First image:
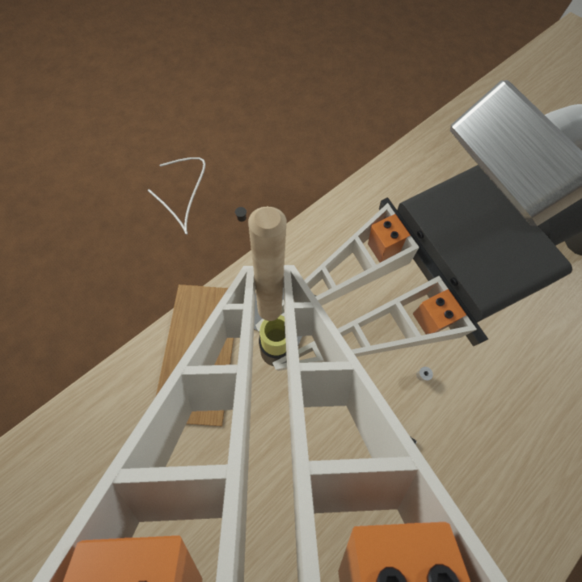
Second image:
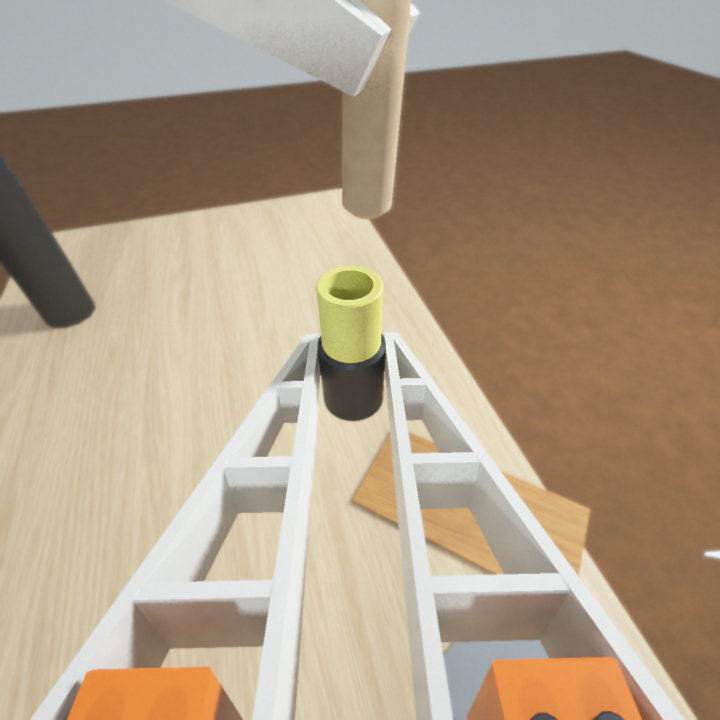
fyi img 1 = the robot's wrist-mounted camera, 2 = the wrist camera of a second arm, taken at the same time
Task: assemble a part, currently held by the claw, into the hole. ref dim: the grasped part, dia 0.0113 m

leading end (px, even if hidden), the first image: (269, 311)
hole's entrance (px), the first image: (276, 330)
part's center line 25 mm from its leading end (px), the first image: (269, 288)
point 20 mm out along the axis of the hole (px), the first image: (276, 318)
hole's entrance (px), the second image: (349, 284)
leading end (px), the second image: (366, 210)
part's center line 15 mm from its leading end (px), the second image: (369, 143)
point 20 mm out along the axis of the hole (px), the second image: (346, 214)
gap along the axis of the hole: 20.1 mm
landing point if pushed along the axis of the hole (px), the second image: (366, 281)
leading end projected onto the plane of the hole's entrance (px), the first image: (270, 323)
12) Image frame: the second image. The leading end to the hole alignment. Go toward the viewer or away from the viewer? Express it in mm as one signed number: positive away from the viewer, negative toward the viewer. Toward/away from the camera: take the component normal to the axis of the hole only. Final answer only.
-1.4
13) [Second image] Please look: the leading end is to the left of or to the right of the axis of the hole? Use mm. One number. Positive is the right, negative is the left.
4.5
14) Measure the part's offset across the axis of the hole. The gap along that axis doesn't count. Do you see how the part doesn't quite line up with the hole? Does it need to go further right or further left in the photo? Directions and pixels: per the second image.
It needs to go further left.
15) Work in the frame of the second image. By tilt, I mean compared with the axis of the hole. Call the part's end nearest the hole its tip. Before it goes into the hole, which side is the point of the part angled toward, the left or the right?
It's angled toward the left.
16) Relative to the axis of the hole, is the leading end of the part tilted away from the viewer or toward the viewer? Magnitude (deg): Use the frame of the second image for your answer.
1° away
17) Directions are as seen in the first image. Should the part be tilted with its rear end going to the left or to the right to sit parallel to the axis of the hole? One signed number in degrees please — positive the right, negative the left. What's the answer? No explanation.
0
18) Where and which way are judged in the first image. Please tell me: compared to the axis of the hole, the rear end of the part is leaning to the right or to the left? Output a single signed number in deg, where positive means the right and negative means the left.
0
